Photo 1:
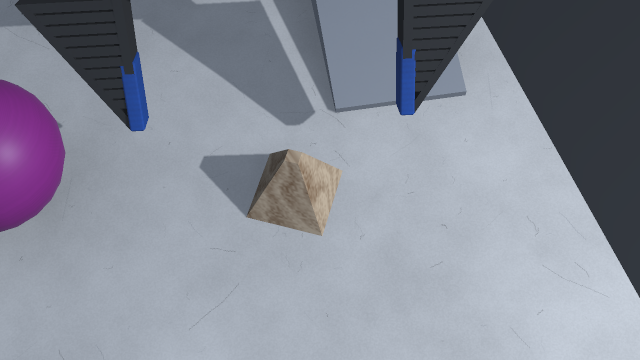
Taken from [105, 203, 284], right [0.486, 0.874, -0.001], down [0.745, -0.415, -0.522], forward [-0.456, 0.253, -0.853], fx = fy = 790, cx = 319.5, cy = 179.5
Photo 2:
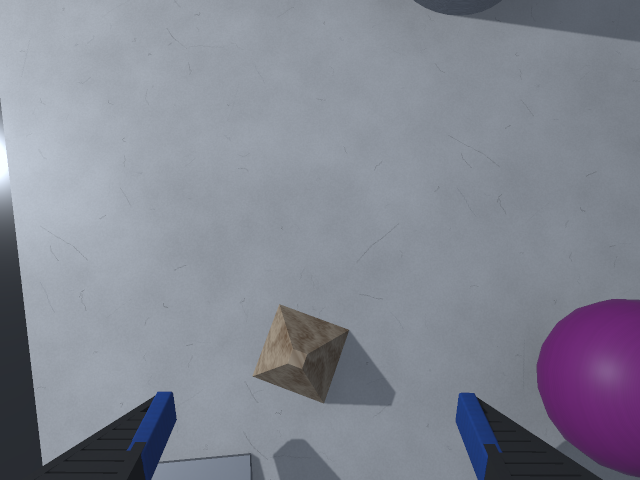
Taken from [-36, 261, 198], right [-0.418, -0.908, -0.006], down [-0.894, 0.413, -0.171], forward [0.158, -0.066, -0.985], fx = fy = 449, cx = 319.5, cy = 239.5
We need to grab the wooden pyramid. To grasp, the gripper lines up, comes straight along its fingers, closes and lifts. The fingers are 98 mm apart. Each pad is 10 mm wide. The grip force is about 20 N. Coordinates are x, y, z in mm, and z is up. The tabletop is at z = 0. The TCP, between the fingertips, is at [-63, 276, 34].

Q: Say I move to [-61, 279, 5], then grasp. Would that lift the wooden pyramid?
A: No

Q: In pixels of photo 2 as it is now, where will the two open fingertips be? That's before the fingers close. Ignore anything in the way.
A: [189, 391] and [426, 392]

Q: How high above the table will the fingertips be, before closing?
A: 5 mm
